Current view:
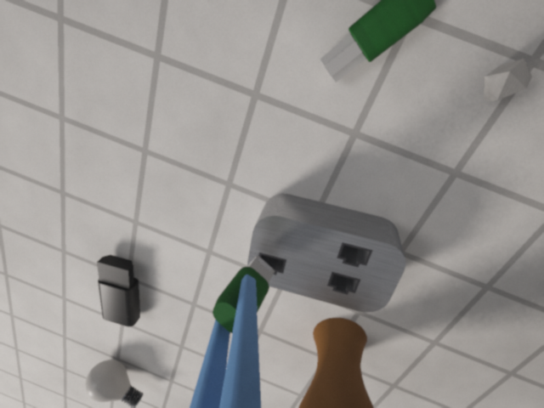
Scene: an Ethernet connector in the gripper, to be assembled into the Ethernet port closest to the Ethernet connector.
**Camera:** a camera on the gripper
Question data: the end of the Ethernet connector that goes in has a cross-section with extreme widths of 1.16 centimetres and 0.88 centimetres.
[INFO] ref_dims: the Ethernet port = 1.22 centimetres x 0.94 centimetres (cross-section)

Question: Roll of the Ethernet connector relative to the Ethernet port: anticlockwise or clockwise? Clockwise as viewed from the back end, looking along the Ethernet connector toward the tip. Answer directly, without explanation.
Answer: clockwise
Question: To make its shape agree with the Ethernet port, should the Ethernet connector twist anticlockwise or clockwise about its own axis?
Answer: anticlockwise
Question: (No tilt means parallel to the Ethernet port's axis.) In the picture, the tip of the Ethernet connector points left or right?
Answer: right
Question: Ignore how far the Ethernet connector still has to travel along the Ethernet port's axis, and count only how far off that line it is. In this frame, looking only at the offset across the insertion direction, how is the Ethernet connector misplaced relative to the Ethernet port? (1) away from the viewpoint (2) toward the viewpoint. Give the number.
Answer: 2
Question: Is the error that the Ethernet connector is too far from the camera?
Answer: No
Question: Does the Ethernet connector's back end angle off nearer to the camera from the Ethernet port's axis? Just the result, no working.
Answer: yes
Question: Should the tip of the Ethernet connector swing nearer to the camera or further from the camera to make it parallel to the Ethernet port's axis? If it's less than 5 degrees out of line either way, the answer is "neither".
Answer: nearer
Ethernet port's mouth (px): [271, 263]
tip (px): [262, 266]
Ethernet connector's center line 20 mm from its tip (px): [249, 287]
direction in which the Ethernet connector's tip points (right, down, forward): [0.26, -0.28, 0.93]
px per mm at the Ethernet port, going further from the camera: 1.5
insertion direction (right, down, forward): [0.20, -0.46, 0.86]
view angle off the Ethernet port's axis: 39 degrees
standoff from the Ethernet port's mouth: 8 mm
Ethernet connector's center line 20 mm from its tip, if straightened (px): [252, 294]
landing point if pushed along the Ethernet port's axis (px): [265, 257]
